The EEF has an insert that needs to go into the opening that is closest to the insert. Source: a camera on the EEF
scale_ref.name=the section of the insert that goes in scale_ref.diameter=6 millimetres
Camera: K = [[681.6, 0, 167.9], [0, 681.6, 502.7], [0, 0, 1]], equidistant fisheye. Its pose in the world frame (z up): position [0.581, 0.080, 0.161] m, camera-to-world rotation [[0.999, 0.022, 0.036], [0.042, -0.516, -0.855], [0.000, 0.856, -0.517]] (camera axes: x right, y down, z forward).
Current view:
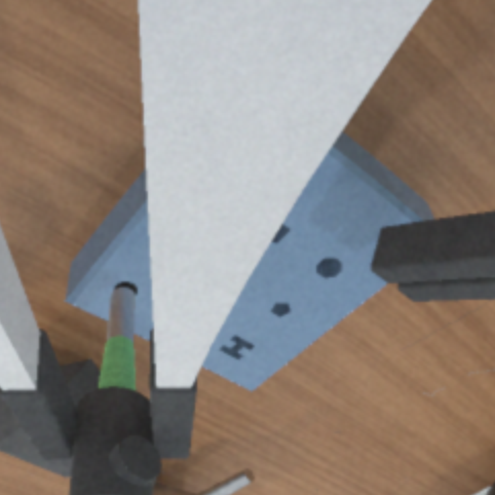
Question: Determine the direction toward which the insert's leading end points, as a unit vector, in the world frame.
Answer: [0.00, 0.00, -1.00]
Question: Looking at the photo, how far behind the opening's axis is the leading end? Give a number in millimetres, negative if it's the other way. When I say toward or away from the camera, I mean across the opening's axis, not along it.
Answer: -6
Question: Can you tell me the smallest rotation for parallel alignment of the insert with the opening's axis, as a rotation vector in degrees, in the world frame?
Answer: [0, 0, 0]
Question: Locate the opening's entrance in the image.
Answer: (125, 290)
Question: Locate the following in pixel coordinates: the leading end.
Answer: (123, 296)
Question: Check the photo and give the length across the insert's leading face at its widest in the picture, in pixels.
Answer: 25
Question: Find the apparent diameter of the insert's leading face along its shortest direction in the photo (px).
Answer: 18
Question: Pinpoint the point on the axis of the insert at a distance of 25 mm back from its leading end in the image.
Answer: (118, 373)
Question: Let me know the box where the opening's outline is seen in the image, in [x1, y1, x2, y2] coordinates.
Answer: [113, 281, 137, 299]
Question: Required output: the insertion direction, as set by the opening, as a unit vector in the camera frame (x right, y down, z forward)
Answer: [0.00, -0.86, 0.52]
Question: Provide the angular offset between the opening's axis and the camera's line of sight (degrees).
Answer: 41
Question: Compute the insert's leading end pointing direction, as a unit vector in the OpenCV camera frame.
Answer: [0.00, -0.86, 0.52]
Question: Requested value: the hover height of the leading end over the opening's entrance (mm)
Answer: 9
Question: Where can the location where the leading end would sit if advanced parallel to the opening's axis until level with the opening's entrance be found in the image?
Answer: (124, 273)
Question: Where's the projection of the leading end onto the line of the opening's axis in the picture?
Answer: (124, 313)
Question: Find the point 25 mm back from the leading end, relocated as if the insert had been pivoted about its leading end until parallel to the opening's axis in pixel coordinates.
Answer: (118, 373)
